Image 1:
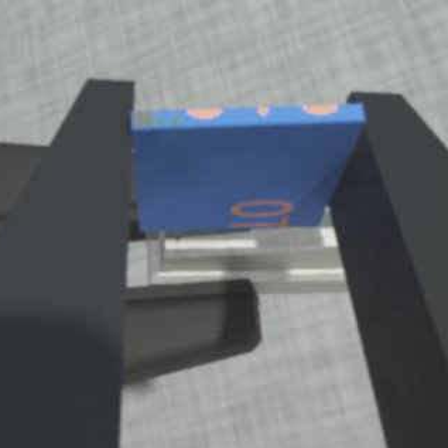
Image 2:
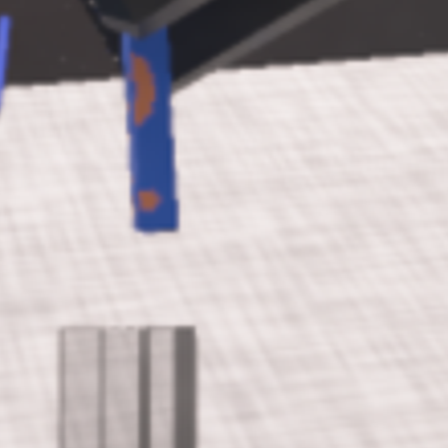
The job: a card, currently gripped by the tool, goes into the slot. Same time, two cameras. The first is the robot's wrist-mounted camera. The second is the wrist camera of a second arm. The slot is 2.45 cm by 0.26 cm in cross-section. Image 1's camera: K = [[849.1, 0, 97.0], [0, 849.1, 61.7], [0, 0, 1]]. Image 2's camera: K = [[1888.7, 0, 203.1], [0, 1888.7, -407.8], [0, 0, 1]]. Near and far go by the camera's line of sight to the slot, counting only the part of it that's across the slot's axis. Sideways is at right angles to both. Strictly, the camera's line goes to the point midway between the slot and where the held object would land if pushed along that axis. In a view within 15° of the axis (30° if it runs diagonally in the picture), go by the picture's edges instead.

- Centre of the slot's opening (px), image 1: (267, 220)
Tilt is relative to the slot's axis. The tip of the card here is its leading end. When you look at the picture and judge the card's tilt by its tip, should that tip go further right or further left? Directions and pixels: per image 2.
The tip should go further left.
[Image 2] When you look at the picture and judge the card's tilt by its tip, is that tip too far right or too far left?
The tip is too far right.
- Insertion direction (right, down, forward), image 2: [0.02, 0.93, -0.37]
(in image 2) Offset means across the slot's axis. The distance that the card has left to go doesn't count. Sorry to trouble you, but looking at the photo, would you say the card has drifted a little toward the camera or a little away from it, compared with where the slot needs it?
toward
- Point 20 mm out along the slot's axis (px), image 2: (121, 4)
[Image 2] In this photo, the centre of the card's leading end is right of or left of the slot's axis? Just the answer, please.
Right
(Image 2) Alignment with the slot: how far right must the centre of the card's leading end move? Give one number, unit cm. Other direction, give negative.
-0.2
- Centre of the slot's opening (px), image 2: (122, 327)
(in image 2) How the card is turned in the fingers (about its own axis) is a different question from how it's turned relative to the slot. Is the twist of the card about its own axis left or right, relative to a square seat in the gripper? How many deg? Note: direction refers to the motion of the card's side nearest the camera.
Right, 4°
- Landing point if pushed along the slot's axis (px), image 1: (223, 233)
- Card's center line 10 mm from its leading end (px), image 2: (143, 61)
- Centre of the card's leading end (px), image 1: (228, 222)
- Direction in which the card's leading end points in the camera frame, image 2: [0.07, 0.95, -0.31]
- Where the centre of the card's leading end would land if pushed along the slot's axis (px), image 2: (155, 326)
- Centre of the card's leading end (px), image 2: (154, 231)
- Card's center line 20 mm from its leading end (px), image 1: (238, 162)
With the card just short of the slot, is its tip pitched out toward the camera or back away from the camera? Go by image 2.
Back away from the camera
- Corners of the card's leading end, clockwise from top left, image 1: (139, 217), (316, 212), (318, 227), (140, 232)
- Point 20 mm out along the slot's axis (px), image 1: (294, 171)
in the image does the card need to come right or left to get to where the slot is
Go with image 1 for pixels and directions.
right
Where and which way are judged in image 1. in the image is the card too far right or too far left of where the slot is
too far left
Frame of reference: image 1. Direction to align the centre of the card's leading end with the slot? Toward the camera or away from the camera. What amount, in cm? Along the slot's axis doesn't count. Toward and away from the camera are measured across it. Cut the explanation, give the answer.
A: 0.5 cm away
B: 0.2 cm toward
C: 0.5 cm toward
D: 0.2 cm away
A
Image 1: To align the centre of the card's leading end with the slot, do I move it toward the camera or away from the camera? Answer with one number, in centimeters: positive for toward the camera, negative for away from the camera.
-0.5
